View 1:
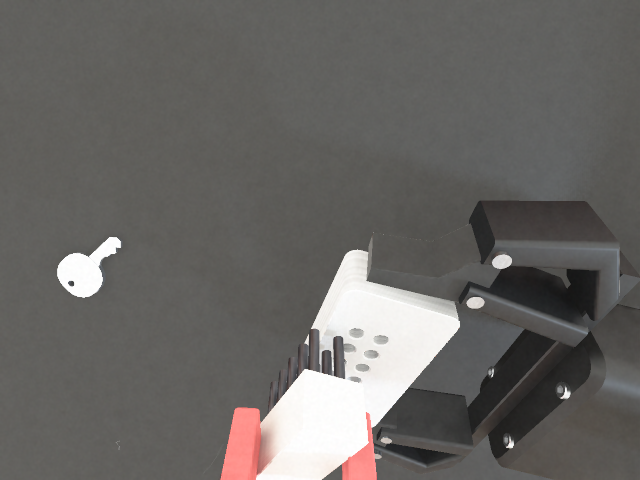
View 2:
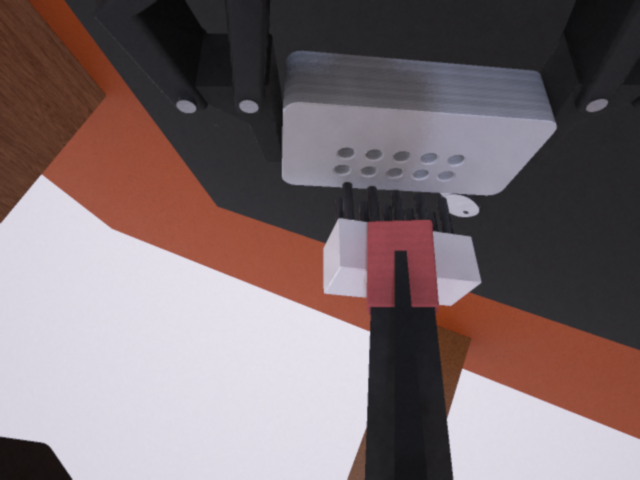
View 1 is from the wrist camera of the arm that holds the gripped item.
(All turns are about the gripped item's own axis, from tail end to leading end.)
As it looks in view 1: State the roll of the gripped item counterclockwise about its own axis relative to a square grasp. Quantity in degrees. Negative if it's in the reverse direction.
-23
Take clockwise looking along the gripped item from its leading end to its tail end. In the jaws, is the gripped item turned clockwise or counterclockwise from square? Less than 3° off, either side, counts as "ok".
Counterclockwise
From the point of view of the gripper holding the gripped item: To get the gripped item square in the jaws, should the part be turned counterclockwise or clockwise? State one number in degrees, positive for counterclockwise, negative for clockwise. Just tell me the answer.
23
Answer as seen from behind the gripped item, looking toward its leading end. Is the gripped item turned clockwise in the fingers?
Yes
